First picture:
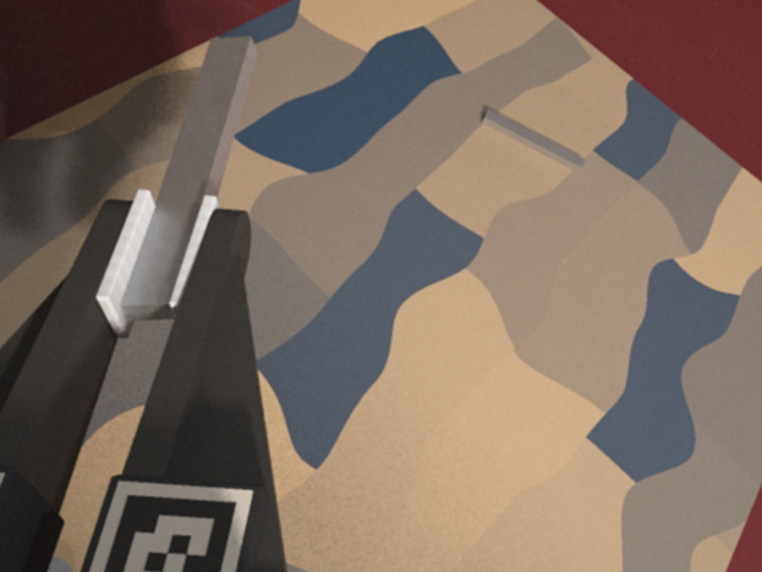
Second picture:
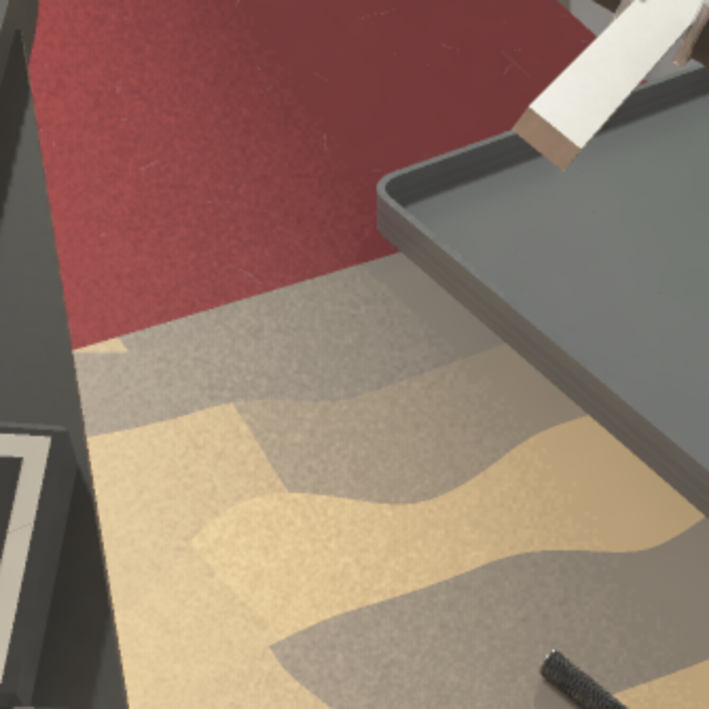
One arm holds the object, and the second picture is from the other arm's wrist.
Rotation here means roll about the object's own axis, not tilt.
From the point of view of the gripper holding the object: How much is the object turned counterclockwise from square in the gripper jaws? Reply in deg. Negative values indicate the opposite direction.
+10

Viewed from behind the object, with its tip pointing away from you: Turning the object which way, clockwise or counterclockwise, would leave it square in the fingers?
Clockwise

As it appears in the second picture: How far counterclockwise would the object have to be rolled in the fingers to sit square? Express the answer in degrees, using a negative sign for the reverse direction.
+10
